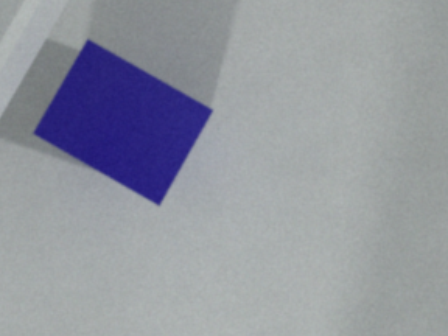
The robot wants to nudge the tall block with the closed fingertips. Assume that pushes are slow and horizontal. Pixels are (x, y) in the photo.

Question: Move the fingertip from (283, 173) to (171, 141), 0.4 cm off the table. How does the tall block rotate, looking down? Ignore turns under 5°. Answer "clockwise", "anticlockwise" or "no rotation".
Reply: no rotation
